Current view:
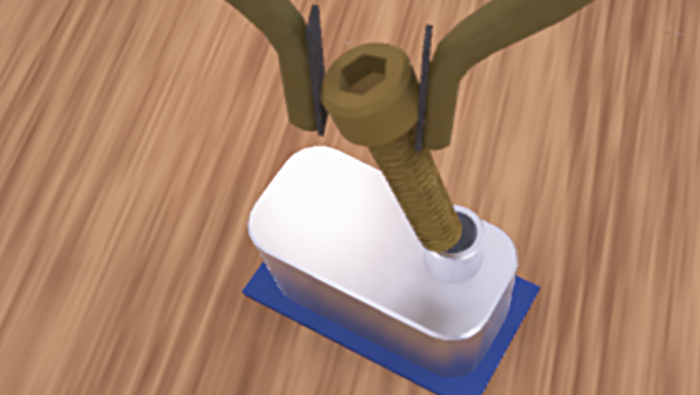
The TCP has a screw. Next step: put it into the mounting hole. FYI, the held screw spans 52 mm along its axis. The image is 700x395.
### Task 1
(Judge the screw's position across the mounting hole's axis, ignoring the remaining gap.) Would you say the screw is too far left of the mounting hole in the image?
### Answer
Yes

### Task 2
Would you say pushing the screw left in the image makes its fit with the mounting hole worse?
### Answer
Yes

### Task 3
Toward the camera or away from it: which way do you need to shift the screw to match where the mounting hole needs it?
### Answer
Away

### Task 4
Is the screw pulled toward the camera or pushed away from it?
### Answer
pulled

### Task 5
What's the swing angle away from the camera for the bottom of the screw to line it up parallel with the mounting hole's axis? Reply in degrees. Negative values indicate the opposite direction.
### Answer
5

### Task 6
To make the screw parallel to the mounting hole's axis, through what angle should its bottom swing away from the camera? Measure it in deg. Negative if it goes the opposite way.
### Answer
5

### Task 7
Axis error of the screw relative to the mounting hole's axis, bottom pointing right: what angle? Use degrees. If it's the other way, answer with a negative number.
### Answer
15

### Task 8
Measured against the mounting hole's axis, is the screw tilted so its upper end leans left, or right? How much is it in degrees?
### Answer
15 deg left

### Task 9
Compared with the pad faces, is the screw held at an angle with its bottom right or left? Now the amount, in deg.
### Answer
22 deg right

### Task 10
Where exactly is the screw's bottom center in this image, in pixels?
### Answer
[440, 234]

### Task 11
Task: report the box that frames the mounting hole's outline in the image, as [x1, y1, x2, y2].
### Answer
[428, 210, 477, 253]

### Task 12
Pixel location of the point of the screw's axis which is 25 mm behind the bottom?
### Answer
[409, 169]

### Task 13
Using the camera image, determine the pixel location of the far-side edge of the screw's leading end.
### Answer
[441, 216]

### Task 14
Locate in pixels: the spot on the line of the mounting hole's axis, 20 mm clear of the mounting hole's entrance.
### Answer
[453, 187]

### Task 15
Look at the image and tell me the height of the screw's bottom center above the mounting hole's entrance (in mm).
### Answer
5.9

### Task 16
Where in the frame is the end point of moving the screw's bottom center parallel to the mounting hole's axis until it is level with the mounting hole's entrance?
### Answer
[441, 245]

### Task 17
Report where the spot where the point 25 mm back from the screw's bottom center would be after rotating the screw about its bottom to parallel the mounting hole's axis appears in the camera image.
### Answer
[438, 174]
